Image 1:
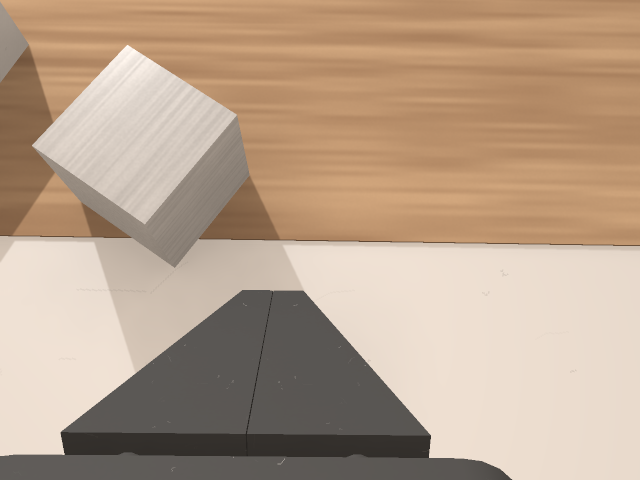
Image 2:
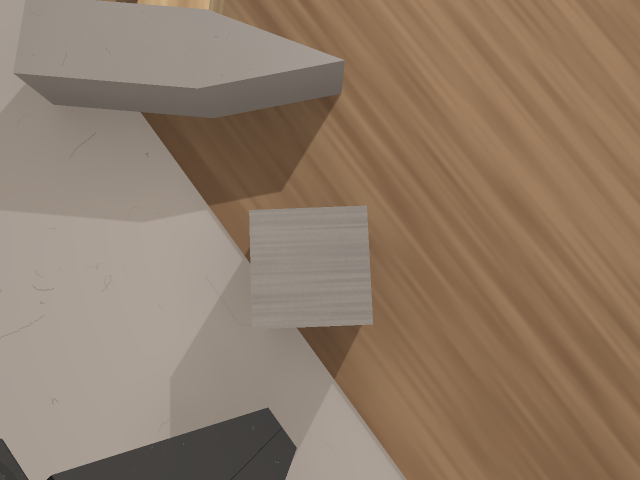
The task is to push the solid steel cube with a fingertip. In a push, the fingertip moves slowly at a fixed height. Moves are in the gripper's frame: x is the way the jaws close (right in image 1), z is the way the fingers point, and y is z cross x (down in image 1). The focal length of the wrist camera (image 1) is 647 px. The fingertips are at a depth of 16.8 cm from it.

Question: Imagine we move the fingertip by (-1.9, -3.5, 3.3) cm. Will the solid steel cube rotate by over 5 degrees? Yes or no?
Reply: Yes
